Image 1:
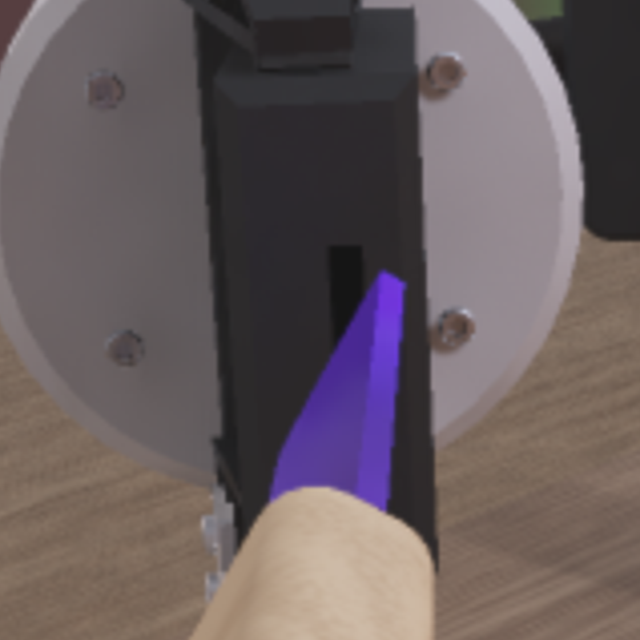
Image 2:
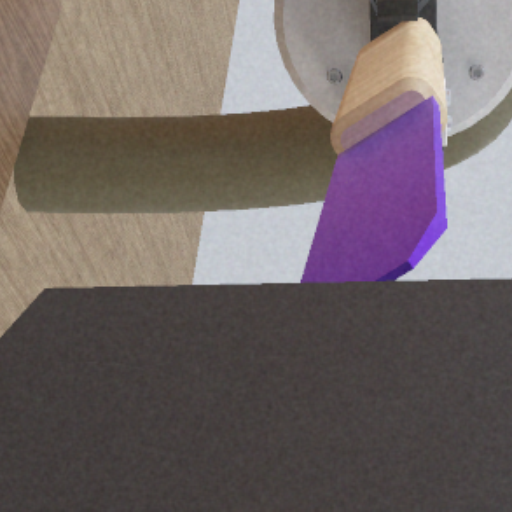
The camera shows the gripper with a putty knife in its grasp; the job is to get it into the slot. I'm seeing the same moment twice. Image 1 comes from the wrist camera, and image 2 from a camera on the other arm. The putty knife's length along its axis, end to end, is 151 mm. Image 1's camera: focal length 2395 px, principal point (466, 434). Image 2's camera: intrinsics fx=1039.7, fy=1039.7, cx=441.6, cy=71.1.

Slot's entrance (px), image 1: (350, 348)
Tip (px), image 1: (344, 346)
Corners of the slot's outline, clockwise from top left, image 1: (327, 246), (362, 244), (372, 448), (338, 450)
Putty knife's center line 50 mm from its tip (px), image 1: (317, 520)
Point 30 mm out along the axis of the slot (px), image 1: (342, 430)
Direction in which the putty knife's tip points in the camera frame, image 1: [-0.01, -0.30, 0.95]
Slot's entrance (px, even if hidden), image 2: (320, 348)
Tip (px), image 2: (367, 291)
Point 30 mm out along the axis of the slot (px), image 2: (348, 236)
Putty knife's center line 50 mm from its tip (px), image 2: (384, 164)
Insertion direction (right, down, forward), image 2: [0.00, 0.21, -0.98]
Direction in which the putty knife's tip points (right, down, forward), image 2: [0.02, 0.20, -0.98]
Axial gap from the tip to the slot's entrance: 13.4 mm
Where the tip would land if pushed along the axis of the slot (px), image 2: (357, 348)
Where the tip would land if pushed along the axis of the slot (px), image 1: (347, 314)
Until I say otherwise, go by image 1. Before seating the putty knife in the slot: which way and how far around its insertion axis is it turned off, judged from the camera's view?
clockwise 31.2°
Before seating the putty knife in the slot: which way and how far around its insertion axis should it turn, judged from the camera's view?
counterclockwise 31.2°
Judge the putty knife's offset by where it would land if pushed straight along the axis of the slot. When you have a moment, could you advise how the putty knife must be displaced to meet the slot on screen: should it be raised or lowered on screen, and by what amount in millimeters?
Lowered, 3.6 mm
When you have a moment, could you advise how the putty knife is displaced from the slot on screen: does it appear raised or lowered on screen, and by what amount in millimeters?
Raised, 3.6 mm
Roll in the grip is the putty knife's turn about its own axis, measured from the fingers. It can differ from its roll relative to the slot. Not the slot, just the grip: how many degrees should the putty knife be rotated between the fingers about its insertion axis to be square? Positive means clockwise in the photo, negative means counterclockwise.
-31.2°
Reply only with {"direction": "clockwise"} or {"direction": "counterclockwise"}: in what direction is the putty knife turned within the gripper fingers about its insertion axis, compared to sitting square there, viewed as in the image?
{"direction": "clockwise"}
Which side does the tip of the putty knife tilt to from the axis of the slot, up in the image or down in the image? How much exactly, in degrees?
Up, 1.3 degrees
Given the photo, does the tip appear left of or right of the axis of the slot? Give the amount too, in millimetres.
Left, 0.2 mm
